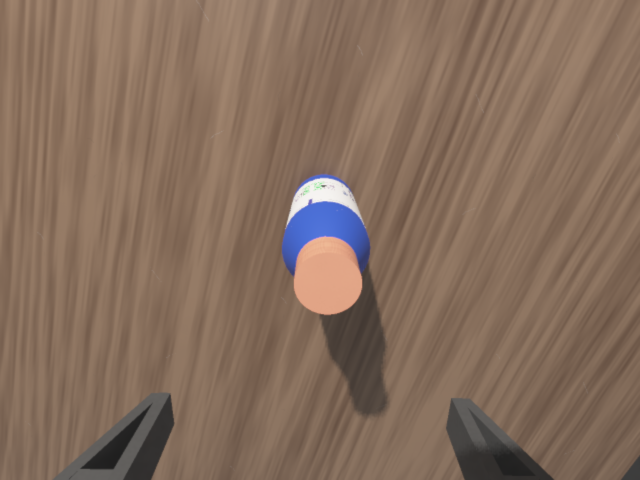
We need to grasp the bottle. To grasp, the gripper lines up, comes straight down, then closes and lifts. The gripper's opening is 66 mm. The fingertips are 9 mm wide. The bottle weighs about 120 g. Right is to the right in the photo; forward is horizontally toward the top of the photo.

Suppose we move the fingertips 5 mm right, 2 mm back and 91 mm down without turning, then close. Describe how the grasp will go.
It's held firmly, and lifts cleanly.

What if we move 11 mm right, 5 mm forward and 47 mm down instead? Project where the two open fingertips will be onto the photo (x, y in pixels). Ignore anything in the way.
(251, 296) and (440, 300)

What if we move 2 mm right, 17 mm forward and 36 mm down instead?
(213, 277) and (425, 282)

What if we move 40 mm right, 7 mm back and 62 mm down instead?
(332, 304) and (498, 308)
